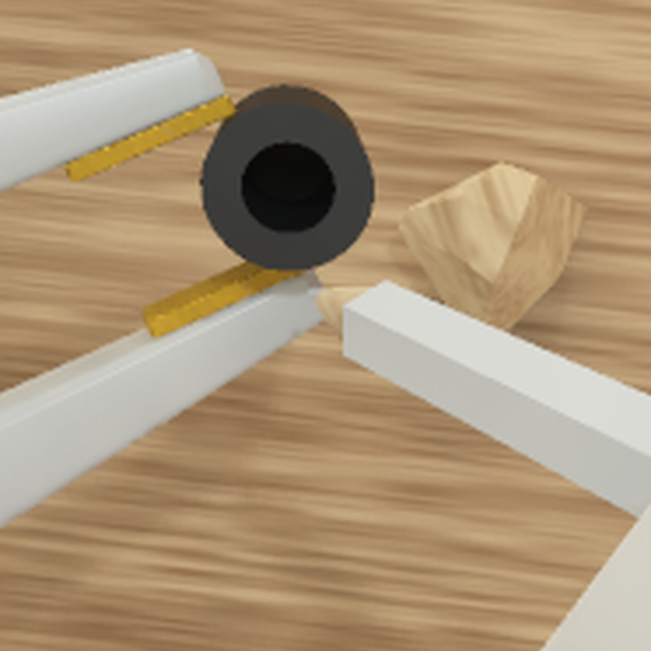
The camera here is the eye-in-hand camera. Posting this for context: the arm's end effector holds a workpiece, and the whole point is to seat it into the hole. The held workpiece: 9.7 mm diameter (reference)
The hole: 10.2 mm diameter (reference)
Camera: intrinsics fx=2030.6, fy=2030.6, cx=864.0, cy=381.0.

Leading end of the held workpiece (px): [312, 293]
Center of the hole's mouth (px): [288, 188]
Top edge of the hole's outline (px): [286, 142]
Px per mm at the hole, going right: 9.3
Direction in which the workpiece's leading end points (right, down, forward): [-0.54, -0.19, 0.82]
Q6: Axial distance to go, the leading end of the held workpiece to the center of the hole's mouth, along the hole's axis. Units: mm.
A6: Unclear when looking along the axis: roughly 3 to 28 mm. A side view would settle it.
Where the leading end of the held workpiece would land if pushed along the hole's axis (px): [311, 279]
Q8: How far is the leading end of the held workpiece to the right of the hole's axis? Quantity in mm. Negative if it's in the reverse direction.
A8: 2
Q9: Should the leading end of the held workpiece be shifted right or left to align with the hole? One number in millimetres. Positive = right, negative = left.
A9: -2
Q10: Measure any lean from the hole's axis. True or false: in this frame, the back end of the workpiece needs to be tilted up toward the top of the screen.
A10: True
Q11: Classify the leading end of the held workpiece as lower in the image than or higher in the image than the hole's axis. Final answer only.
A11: Lower
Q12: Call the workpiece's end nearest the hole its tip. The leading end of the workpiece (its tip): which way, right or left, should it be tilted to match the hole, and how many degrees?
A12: Right, 17.2°
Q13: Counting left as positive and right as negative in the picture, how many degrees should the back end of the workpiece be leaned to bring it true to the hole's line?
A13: 17.2°
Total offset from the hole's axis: 11 mm
